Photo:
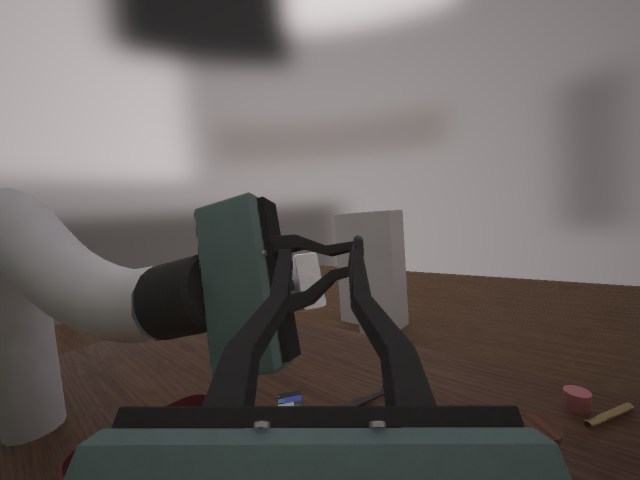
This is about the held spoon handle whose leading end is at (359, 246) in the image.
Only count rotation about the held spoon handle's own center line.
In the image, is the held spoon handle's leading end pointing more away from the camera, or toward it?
Toward
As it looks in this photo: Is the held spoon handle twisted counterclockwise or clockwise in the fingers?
Clockwise
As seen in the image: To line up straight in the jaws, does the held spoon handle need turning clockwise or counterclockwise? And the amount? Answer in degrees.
8° counterclockwise
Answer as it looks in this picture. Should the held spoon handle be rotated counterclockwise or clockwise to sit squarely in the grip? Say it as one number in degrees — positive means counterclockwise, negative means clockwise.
+8
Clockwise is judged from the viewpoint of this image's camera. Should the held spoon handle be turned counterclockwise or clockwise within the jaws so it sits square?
Counterclockwise
